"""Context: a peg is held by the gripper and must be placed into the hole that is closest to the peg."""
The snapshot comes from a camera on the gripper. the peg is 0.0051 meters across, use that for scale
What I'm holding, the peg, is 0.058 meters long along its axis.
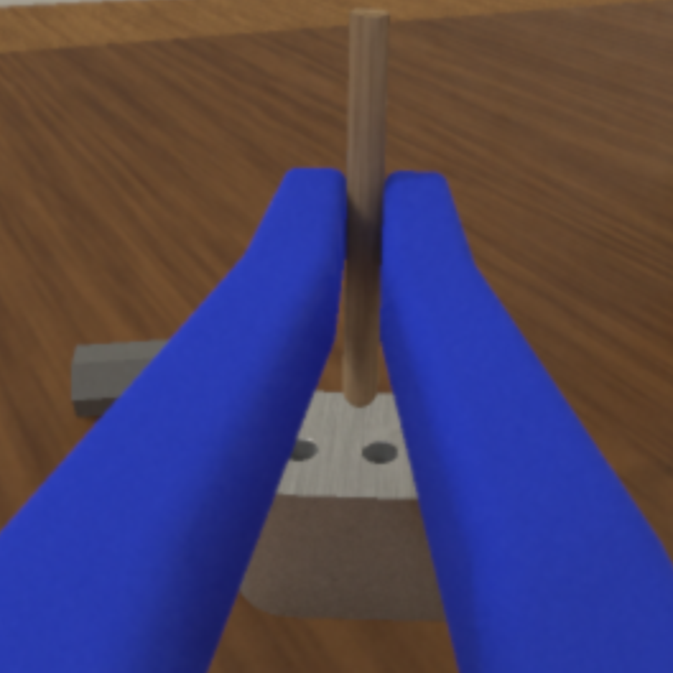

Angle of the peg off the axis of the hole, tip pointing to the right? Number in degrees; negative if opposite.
0.0

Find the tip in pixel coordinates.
[359, 404]

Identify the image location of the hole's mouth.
[380, 451]

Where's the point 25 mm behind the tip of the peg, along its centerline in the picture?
[363, 248]

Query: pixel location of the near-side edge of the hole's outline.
[380, 463]

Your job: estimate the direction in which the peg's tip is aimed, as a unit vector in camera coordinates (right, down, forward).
[-0.05, 0.94, 0.33]

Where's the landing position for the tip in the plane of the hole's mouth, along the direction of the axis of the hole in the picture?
[358, 449]
